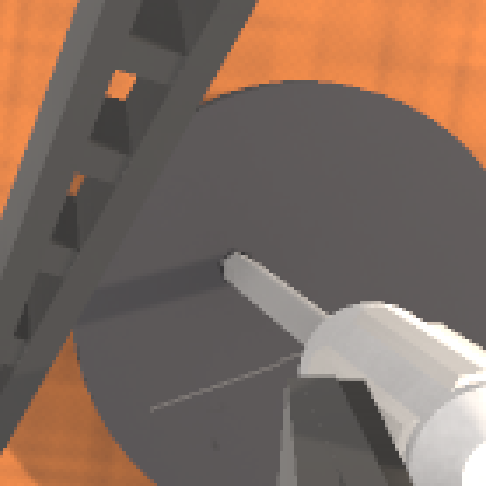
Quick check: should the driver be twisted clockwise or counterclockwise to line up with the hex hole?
counterclockwise
